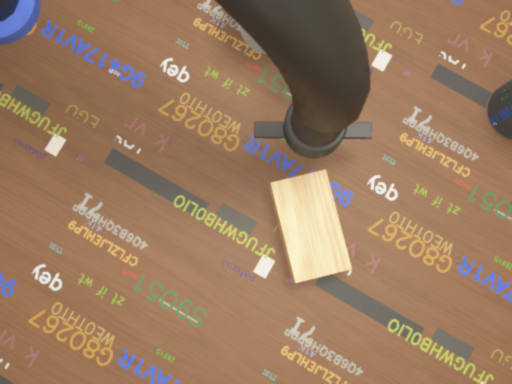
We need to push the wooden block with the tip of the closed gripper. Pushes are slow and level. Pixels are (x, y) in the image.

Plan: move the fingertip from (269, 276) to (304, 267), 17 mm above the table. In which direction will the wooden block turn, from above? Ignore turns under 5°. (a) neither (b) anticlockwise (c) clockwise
b
